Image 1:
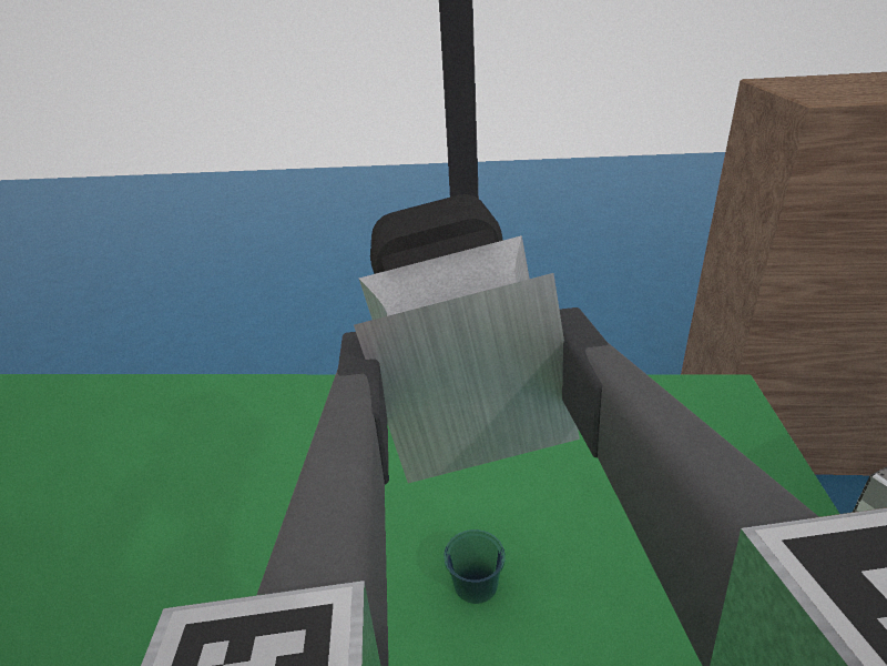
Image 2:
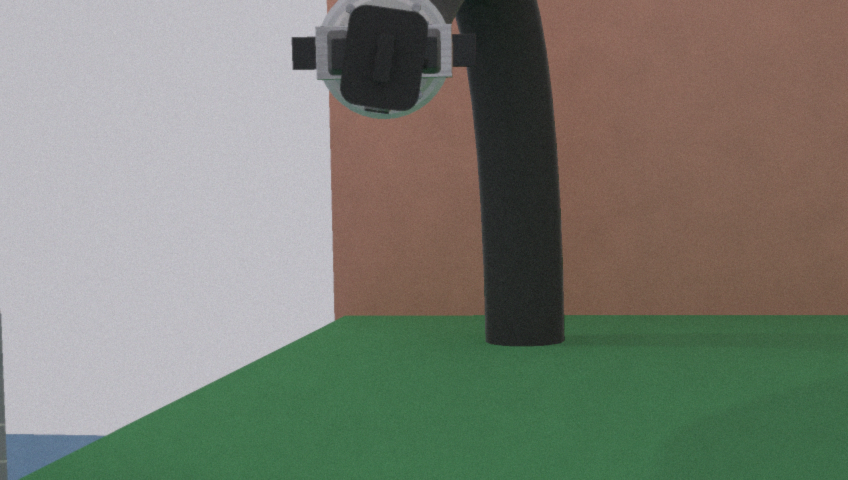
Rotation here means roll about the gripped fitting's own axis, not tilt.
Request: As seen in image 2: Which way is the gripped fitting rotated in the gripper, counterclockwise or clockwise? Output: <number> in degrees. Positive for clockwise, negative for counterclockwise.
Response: 9.2
